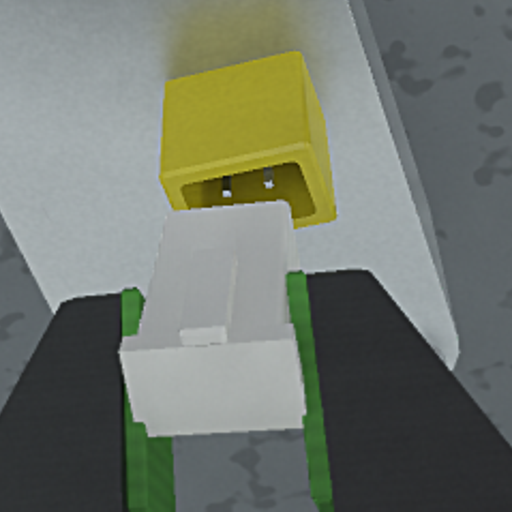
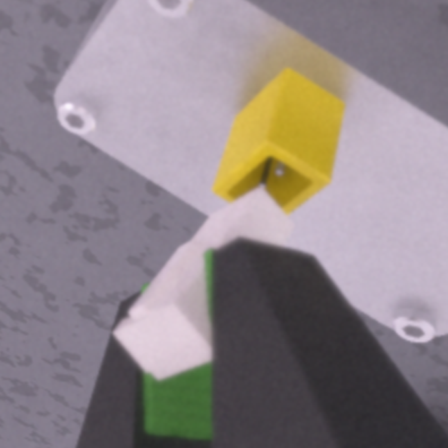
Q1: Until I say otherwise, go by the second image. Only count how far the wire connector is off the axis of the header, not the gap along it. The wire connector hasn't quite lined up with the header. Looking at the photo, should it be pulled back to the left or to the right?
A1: It should be pulled back to the right.

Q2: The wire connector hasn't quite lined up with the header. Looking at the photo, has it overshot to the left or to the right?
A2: It has overshot to the left.

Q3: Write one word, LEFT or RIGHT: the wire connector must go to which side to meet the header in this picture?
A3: RIGHT

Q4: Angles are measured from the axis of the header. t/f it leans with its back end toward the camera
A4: true

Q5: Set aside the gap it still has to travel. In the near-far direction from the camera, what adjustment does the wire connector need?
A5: Move it nearer the camera.

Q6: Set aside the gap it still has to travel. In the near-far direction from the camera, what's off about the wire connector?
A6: It's too far from the camera.

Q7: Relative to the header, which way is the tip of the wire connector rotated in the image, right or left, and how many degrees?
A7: Right, 15 degrees

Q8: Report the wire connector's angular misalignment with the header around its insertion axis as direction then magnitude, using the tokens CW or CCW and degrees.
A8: CW 7

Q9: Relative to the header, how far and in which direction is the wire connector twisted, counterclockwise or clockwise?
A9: It's twisted 7° clockwise.
